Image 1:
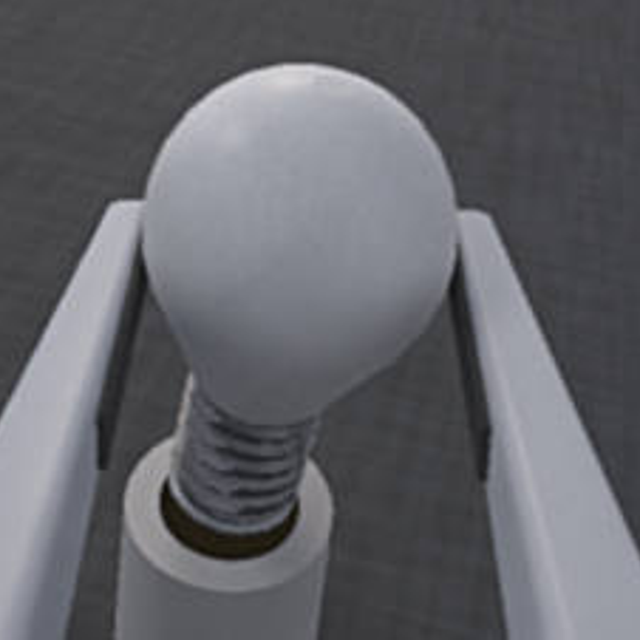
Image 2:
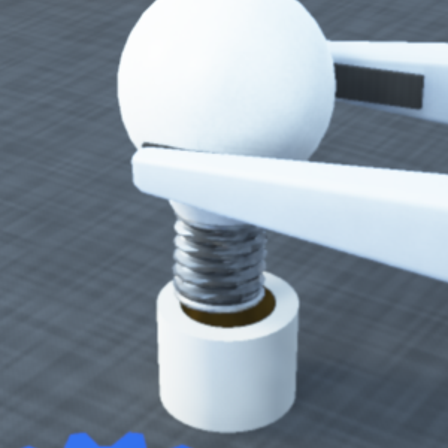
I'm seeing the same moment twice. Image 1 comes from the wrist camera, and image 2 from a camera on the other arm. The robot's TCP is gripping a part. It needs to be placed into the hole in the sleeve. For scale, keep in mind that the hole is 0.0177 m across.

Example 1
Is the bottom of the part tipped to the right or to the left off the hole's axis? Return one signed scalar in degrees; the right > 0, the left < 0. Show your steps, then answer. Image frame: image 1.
Bottom at (231, 483)
50 mm back along its center line: (322, 136)
If it were straight, that would be at (269, 129)
The difference has a component of 53.5 px to the right
At about 8.8 px/mm, that's 53.5 / 8.8 = 6.1 mm
Its tail end leans asin(6.1 / 50) = 7° that way, so its bottom points to the left
=> -7
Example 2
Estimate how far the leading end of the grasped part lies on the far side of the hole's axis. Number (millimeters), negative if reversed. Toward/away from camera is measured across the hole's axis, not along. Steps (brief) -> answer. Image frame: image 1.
Image 1: bottom at (231, 483), hole at (229, 502)
Image 2: bottom at (218, 294), hole at (227, 302)
Let g be the gap along the axis, d the offset away from image 1's camera, and s the offset to the right in image 1
s ≈ 0.0 mm
In image 1 it looks 2.1 mm out along the axis: 0.71 g + 0.7 d = 2.1
In image 2 it looks -1.8 mm across the axis (right is positive): -0.93 d + 0.36 s = -1.8
Solving: g = 1.0 mm, d = 1.9 mm
=> 1.9
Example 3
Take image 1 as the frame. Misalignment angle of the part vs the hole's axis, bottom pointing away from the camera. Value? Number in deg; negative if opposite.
0
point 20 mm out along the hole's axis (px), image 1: (243, 368)
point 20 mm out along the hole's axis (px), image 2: (228, 204)
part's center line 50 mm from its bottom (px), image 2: (229, 18)
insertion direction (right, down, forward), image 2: [0.01, 0.82, 0.57]
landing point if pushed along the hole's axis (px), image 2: (218, 299)
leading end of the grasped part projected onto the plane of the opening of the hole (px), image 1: (230, 490)
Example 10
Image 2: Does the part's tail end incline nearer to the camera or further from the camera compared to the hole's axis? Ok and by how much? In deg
further, 7°
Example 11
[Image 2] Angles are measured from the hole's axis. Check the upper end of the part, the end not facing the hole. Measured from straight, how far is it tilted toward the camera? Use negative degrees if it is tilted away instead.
-7°
